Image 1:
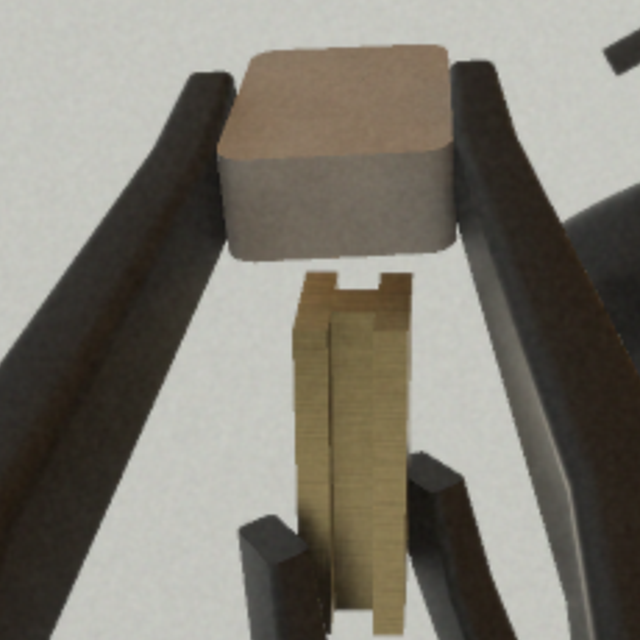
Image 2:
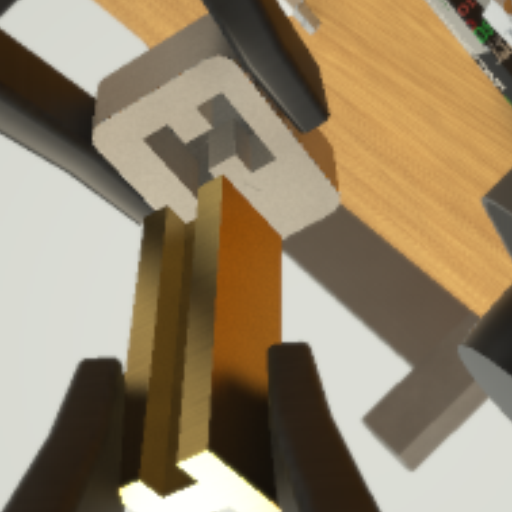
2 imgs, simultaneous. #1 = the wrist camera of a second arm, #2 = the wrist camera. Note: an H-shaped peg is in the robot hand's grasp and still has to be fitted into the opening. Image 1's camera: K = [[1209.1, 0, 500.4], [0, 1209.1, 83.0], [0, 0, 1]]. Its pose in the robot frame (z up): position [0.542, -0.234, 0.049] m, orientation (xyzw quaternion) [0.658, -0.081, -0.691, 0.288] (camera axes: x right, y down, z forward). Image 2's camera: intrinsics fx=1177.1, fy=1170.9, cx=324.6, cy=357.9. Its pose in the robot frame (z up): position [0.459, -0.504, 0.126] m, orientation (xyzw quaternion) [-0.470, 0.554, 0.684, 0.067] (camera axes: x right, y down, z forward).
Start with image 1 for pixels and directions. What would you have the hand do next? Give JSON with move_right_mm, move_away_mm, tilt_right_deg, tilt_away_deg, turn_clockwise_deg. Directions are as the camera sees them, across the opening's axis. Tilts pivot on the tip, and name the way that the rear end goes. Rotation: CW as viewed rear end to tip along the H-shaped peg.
{"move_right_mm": 1.6, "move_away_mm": -3.5, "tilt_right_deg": 4, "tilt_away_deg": -1, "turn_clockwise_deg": 2}
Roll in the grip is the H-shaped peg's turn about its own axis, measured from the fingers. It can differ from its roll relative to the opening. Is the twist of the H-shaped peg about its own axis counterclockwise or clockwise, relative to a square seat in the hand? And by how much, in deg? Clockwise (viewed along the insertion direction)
Counterclockwise, 31.4°
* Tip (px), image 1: [355, 300]
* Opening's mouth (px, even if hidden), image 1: [357, 204]
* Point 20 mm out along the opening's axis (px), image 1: [366, 313]
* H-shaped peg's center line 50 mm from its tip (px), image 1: [356, 539]
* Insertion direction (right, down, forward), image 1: [-0.02, -0.93, -0.37]
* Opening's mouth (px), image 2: [210, 149]
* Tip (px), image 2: [213, 227]
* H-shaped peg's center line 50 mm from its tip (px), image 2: [200, 435]
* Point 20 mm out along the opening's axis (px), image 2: [211, 212]
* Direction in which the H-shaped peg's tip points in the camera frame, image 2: [-0.02, -0.74, 0.67]
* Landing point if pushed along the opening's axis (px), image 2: [212, 165]
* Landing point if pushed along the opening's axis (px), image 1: [346, 194]
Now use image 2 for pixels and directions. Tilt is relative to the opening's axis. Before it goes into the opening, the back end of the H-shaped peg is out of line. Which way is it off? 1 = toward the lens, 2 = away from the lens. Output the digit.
2
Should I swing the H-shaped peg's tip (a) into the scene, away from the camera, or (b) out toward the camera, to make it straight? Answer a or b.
a
